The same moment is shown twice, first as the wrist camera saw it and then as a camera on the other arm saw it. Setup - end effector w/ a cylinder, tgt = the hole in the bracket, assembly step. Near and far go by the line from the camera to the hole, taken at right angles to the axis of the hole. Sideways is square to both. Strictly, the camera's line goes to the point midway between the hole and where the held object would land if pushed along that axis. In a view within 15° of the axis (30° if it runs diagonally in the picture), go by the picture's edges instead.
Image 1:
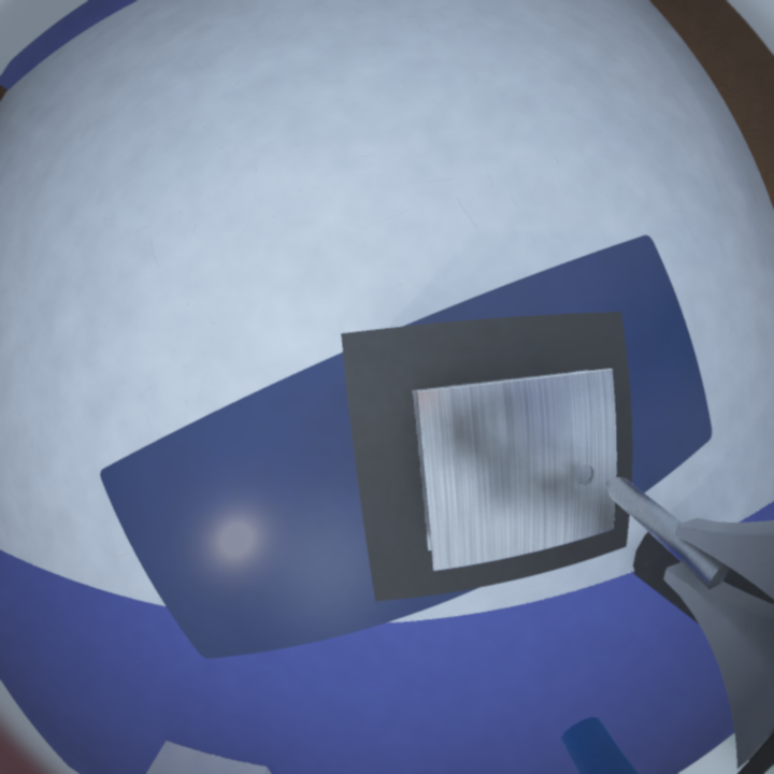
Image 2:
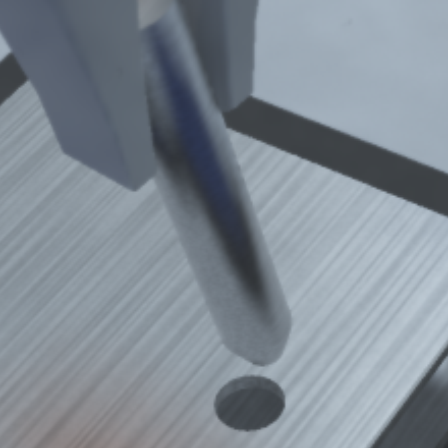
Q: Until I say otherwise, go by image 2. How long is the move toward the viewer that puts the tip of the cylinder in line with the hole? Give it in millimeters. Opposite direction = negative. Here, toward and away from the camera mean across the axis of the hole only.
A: -3.0
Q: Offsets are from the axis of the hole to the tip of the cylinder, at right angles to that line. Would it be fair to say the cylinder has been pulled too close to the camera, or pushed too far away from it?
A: pulled
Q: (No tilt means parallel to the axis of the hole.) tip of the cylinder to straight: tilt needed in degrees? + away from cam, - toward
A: -7°
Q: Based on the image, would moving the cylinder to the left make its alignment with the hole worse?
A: No
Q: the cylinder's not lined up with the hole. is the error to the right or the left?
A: to the right
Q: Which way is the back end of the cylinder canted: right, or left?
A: It's canted left.
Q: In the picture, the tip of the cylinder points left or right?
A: right
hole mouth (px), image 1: [585, 475]
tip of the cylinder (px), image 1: [611, 482]
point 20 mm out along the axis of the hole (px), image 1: [611, 487]
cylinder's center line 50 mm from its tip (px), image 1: [692, 551]
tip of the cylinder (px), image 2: [264, 348]
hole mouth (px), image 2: [249, 402]
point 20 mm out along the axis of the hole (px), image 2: [236, 302]
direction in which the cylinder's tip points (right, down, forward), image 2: [0.17, 0.52, 0.84]
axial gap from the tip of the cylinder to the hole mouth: 14.1 mm
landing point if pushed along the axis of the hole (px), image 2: [272, 417]
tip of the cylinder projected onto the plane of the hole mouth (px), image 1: [592, 474]
